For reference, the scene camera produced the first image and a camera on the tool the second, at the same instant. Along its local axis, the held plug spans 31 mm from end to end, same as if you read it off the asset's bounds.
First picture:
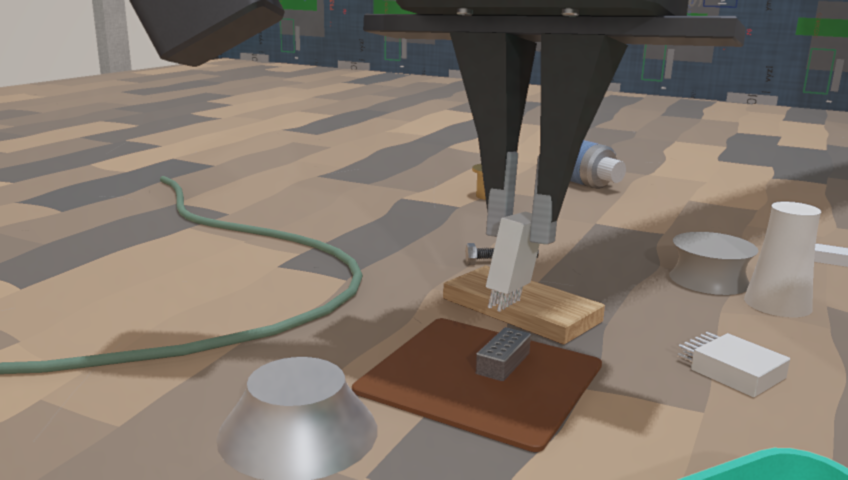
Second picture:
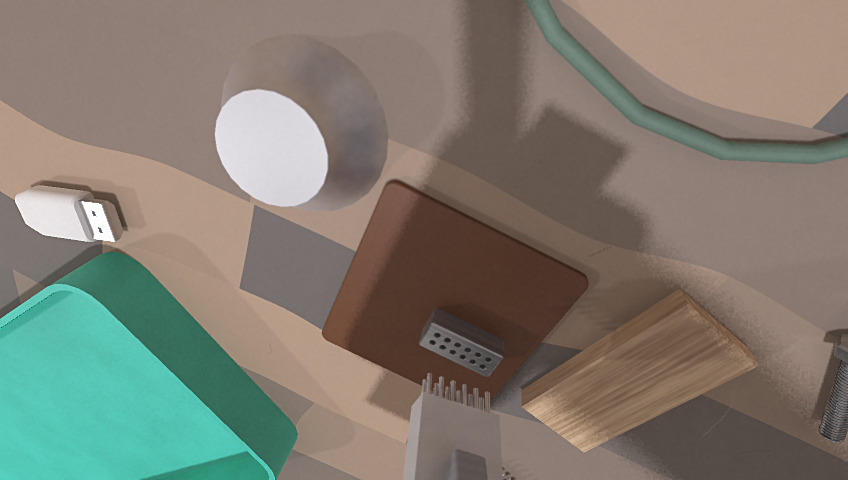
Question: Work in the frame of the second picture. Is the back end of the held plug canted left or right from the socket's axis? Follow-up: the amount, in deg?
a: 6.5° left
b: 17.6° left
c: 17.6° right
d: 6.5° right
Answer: d
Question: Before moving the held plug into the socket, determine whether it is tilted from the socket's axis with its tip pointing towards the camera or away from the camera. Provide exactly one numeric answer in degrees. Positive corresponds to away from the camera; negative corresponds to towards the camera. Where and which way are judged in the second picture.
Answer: -9.0
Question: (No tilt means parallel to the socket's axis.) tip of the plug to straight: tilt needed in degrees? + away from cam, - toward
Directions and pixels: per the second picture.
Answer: +9.0°
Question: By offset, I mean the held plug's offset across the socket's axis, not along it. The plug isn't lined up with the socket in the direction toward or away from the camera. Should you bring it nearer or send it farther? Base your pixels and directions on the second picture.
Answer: Farther
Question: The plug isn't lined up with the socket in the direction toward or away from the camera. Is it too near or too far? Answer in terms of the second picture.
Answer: Too near
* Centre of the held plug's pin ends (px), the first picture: [504, 303]
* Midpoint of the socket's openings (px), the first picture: [504, 342]
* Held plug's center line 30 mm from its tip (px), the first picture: [523, 221]
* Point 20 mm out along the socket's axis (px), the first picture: [507, 290]
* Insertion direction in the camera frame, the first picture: [-0.02, 0.94, 0.33]
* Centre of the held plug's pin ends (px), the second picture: [456, 386]
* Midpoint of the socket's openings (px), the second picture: [460, 351]
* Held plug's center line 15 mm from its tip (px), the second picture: [454, 439]
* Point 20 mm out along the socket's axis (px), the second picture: [451, 403]
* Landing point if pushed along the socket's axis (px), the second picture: [462, 349]
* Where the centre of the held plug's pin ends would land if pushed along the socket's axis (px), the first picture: [501, 341]
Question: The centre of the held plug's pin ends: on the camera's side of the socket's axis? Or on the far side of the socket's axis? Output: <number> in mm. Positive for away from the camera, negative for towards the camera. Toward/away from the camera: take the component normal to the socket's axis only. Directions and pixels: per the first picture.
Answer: 1
